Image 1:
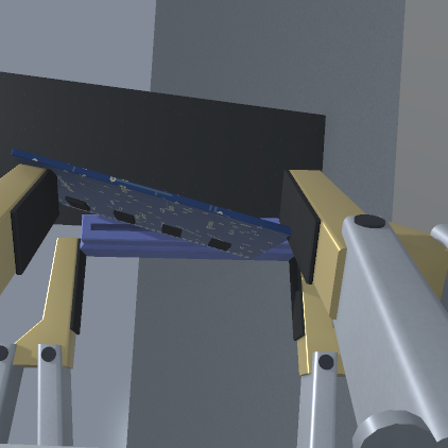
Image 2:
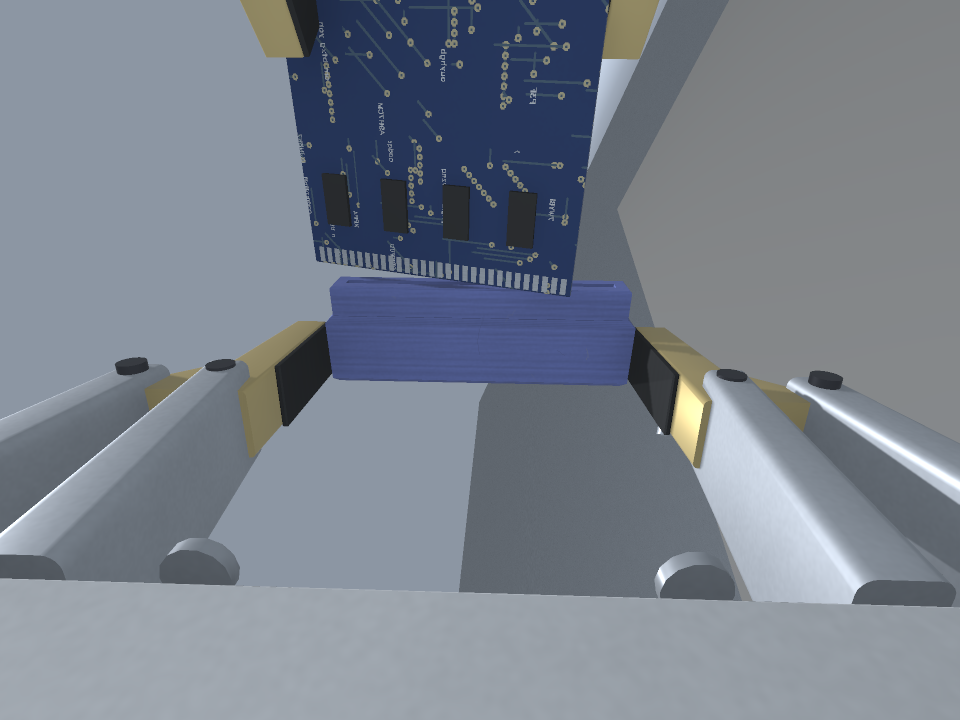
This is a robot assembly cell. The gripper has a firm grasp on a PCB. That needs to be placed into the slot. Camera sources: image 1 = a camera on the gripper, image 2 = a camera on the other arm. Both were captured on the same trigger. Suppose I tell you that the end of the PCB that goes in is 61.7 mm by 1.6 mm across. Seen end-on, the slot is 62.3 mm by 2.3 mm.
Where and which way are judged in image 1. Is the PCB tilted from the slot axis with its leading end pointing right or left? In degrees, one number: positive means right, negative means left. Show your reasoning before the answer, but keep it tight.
Leading end at (156, 229)
50 mm back along its center line: (152, 197)
If it were straight, that would be at (148, 179)
The difference has a component of 4.7 px right
At about 4.51 px/mm, that's 4.7 / 4.51 = 1.0 mm
Its back end leans asin(1.0 / 50) = 1° that way, so its leading end points left
Answer: -1
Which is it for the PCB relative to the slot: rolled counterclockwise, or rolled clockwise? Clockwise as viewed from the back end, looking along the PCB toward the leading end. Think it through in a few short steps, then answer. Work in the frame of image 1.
Across its leading end, its midline runs from (66, 203) to (248, 255)
Matched to the slot, that would run from (61, 226) to (251, 231)
So it's rolled about 15° clockwise
Answer: clockwise
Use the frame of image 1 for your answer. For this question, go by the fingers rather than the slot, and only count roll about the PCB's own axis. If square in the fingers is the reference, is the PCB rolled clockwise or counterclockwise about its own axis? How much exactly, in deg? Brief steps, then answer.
Across its leading end, its midline runs from (66, 203) to (248, 255)
Square in the fingers, that would run from (61, 226) to (251, 232)
So it's rolled about 14° clockwise
Answer: clockwise, 14 degrees
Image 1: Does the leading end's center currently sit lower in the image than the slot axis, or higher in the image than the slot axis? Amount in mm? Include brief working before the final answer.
Leading end at (156, 229), slot at (188, 228)
Gap along the axis ≈ 1.6 mm
Pushed straight in, it lands at (156, 230)
Its miss has a component of 1.3 px down in the image
Scale that way ≈ 3.08 px/mm
Offset = 1.3 / 3.08 = 0.4 mm
Answer: lower, 0.4 mm
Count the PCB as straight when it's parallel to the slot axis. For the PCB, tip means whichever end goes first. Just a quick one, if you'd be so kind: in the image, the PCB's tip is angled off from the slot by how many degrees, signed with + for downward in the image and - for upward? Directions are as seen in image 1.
-5°
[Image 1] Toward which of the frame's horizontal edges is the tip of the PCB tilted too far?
Toward the top edge
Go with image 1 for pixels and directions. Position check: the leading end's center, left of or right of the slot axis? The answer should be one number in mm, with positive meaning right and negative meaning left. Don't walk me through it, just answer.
-10.1
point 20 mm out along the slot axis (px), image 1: (190, 212)
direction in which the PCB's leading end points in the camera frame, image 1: [0.00, 0.17, 0.98]
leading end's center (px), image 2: (436, 277)
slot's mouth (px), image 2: (480, 283)
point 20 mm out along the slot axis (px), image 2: (480, 193)
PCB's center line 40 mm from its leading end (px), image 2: (432, 78)
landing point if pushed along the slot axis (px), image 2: (436, 283)
